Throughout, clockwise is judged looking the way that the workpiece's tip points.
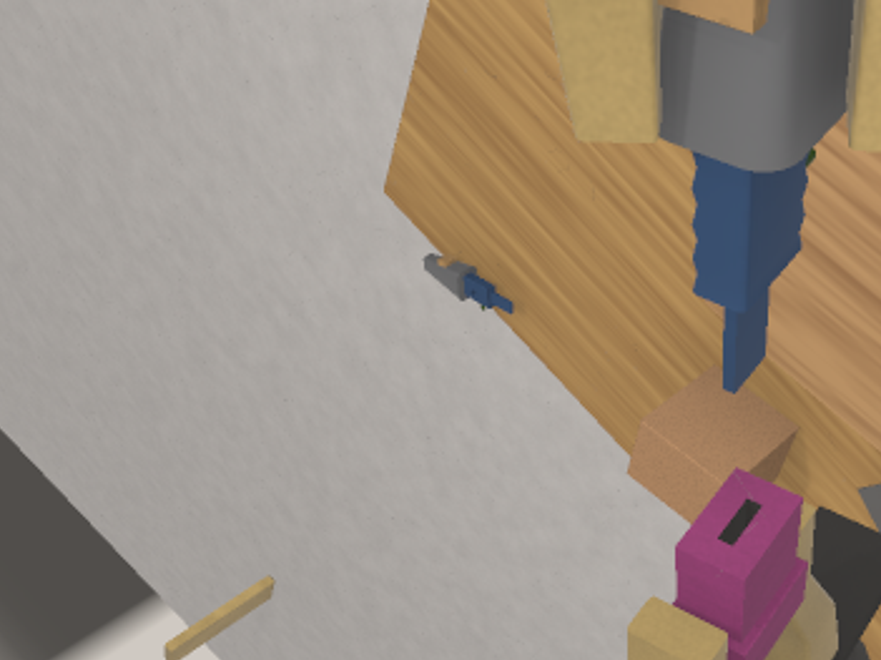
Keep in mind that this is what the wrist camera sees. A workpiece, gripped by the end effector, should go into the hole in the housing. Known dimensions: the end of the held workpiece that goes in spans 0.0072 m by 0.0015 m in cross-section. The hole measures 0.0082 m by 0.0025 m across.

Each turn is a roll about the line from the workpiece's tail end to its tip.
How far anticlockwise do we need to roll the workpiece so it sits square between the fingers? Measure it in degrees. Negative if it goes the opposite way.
28
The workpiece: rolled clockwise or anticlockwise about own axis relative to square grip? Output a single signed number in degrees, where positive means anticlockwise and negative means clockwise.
-28
